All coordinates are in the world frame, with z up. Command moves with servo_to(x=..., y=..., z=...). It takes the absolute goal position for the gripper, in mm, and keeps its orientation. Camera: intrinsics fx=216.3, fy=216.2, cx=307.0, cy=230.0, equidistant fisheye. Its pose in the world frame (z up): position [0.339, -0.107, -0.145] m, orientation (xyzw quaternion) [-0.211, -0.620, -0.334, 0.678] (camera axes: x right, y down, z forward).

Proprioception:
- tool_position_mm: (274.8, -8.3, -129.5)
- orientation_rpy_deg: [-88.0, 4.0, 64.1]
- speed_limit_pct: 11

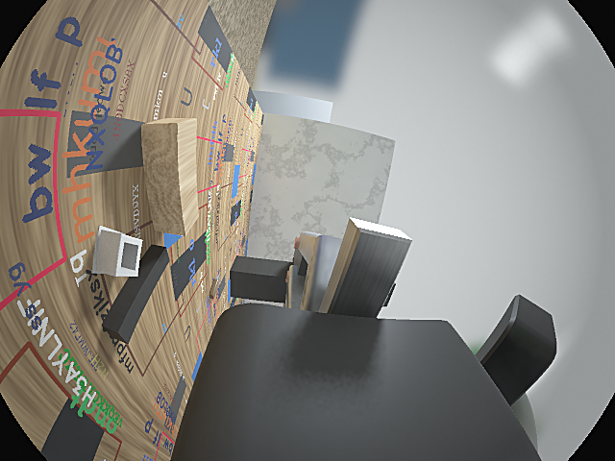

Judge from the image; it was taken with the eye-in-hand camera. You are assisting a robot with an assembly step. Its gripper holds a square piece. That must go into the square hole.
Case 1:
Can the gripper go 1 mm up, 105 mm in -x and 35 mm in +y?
servo_to(x=169.8, y=26.7, z=-128.5)
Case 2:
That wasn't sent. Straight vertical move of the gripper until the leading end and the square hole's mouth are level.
servo_to(x=274.8, y=-8.3, z=-196.8)
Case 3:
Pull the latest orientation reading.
[-88.0, 4.0, 64.1]
